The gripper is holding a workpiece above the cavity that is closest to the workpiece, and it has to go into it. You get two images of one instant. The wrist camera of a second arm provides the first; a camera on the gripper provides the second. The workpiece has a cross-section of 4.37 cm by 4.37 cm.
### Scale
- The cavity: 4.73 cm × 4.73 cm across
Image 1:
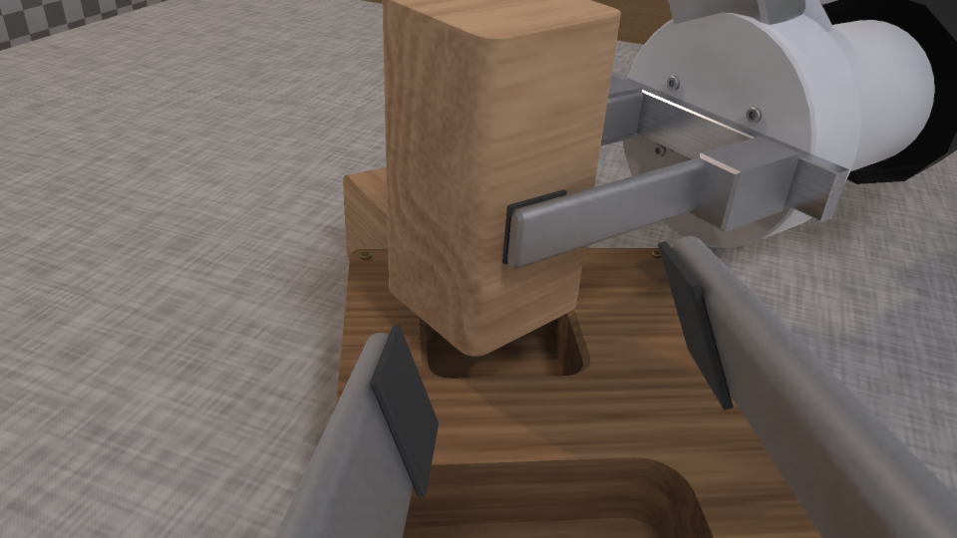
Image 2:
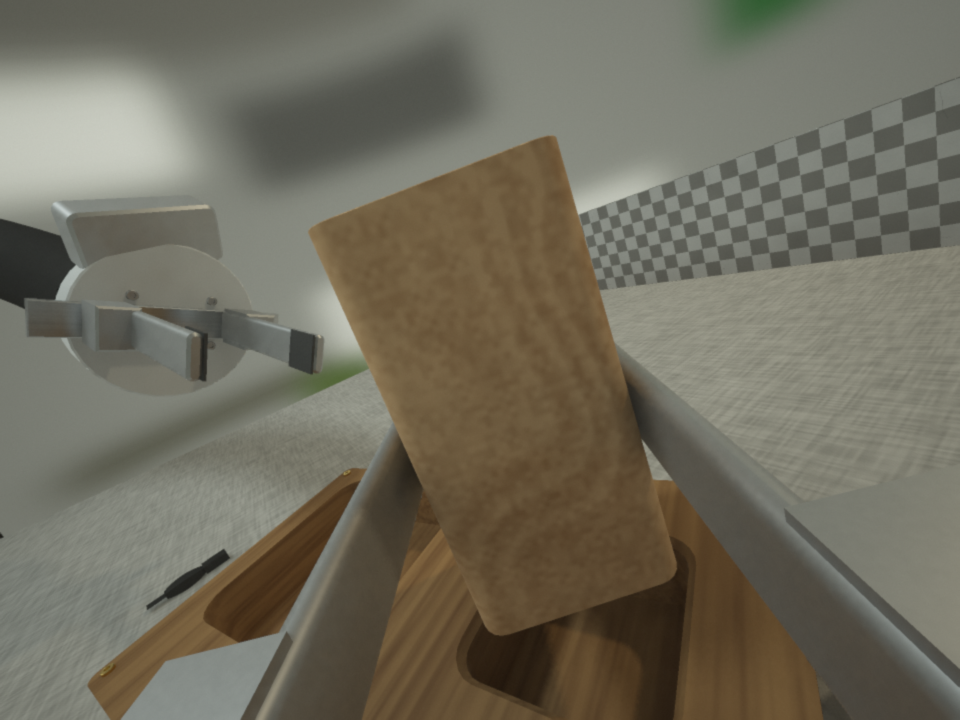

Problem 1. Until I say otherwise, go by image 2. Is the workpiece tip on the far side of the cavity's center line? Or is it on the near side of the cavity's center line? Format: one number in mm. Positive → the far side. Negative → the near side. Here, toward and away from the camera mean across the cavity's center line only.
7
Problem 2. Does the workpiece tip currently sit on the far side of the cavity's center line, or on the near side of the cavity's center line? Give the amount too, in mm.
far side, 7 mm
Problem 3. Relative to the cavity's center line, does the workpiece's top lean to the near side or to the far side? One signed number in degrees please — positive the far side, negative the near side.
0.8
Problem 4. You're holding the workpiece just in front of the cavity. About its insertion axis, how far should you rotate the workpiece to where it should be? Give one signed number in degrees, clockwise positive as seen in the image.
+34.2°
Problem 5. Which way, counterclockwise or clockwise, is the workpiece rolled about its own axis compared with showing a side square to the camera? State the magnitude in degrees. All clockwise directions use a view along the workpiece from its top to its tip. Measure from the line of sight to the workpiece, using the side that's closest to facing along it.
clockwise, 0.5°
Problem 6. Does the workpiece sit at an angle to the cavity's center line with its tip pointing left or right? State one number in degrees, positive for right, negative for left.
0.5
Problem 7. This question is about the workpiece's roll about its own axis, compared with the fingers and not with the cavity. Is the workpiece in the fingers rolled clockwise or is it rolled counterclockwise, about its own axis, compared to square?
counterclockwise
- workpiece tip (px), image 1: (482, 295)
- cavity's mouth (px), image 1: (500, 323)
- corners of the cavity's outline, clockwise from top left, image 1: (423, 282), (559, 281), (588, 370), (428, 374)
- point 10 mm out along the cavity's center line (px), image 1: (502, 298)
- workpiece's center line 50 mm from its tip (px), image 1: (491, 144)
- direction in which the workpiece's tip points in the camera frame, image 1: [-0.05, 0.83, 0.56]
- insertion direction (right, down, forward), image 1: [-0.06, 0.84, 0.55]
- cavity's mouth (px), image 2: (576, 602)
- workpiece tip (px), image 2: (559, 538)
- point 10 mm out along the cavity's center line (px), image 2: (565, 570)
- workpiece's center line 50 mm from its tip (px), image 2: (495, 362)
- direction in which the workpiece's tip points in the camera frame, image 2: [0.34, 0.91, 0.24]
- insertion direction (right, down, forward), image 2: [0.33, 0.91, 0.25]
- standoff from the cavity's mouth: 13 mm
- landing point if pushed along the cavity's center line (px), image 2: (573, 577)
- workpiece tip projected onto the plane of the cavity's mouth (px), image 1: (479, 329)
